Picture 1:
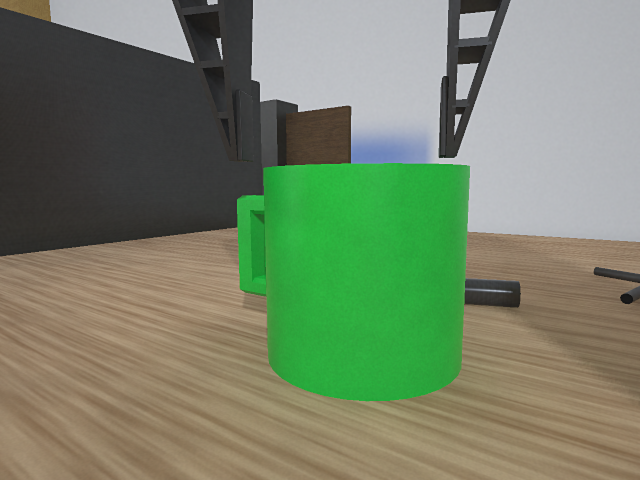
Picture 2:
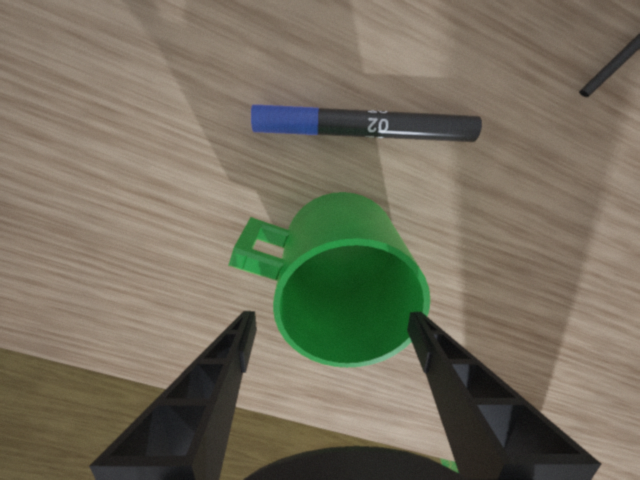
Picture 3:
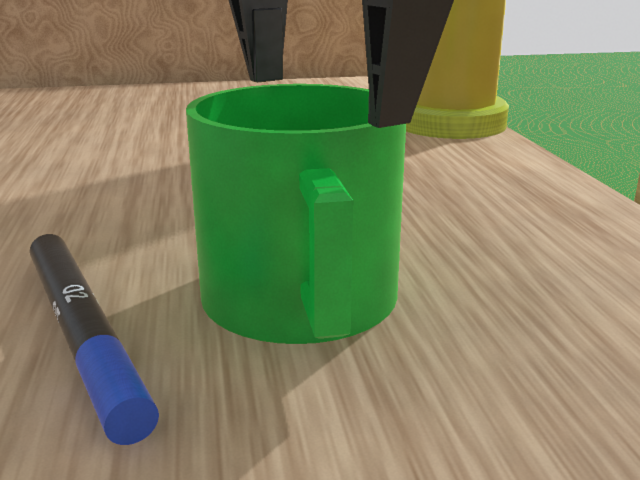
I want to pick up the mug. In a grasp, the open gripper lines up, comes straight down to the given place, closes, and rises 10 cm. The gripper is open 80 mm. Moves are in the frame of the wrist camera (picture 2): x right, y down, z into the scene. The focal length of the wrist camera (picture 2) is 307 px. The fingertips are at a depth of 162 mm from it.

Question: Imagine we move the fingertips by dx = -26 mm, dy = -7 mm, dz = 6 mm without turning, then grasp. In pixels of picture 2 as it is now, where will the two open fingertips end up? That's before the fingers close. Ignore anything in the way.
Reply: [210, 303] and [357, 304]

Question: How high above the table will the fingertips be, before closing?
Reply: 75 mm

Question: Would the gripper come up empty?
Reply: No.

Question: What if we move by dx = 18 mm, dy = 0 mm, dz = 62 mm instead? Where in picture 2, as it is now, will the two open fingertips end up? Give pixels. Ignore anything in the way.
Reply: [299, 297] and [408, 298]

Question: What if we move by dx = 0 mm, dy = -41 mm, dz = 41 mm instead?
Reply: [268, 241] and [390, 242]

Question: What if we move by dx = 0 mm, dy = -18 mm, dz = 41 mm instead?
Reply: [269, 276] and [390, 277]

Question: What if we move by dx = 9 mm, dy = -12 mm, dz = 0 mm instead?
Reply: [273, 297] and [424, 298]

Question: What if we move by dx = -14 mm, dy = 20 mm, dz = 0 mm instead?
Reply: [228, 359] and [380, 359]

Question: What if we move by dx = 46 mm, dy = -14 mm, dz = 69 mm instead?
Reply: [337, 277] and [443, 278]

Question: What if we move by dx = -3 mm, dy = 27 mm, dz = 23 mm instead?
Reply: [258, 355] and [391, 355]

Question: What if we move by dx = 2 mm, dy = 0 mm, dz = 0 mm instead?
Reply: [260, 320] and [412, 320]
